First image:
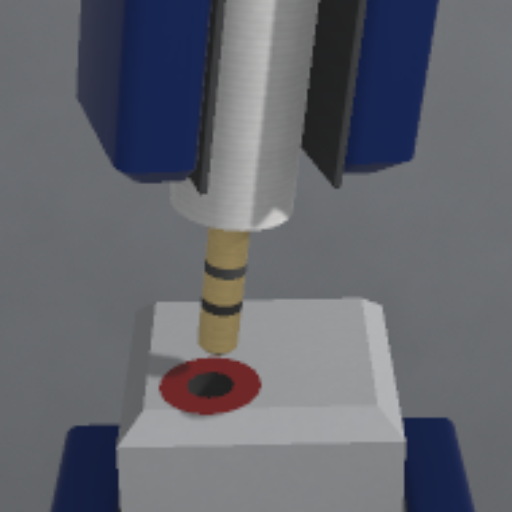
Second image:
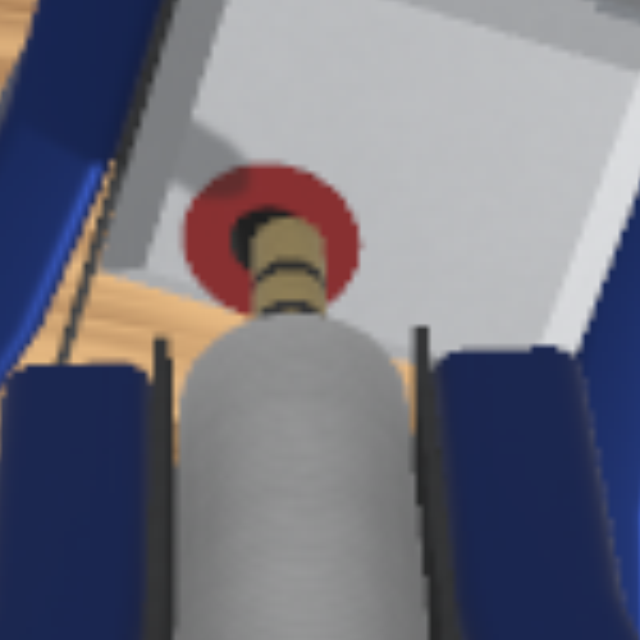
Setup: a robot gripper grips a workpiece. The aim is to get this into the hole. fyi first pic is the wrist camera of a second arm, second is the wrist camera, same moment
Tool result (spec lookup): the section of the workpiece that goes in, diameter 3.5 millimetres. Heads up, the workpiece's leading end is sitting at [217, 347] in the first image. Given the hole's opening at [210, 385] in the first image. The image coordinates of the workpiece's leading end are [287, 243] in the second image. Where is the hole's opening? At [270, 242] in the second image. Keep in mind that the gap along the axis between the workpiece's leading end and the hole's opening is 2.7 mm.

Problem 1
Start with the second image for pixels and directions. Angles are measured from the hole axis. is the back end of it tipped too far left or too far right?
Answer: right

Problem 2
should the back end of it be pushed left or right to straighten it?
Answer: left

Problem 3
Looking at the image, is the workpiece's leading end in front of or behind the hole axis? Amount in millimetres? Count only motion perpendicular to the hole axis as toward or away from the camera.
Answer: 1.7 mm in front

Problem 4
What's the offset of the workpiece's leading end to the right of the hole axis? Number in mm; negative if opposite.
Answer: 0.8

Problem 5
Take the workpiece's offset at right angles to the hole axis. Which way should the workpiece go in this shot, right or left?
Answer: It should go left.
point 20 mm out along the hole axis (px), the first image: [203, 175]
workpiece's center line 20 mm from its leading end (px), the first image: [238, 136]
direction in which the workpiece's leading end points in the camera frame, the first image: [-0.11, 0.90, 0.41]
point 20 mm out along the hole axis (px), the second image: [225, 472]
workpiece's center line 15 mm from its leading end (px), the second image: [293, 423]
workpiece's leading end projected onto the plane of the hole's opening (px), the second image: [292, 216]
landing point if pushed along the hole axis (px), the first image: [217, 374]
